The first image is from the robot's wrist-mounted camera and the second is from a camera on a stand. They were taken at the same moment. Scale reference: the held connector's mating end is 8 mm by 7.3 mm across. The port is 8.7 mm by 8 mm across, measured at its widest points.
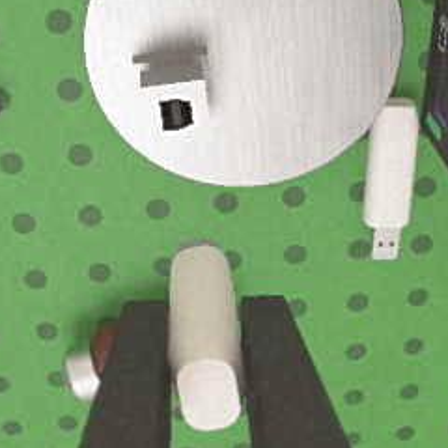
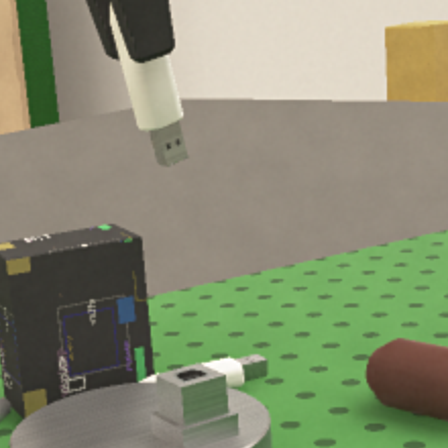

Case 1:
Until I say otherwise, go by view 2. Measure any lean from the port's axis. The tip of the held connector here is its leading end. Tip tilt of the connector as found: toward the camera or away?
As found, the tip is tilted 6° away from the camera.
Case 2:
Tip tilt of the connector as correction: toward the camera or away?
As correction, the tip should be tilted 6° toward the camera.
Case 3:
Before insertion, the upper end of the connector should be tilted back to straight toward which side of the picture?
Right
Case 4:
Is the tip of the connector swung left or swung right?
It's swung right.
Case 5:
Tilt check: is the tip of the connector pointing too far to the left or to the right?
right
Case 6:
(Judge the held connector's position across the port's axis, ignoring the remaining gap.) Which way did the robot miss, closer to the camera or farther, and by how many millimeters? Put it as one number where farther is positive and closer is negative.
+2.4 mm
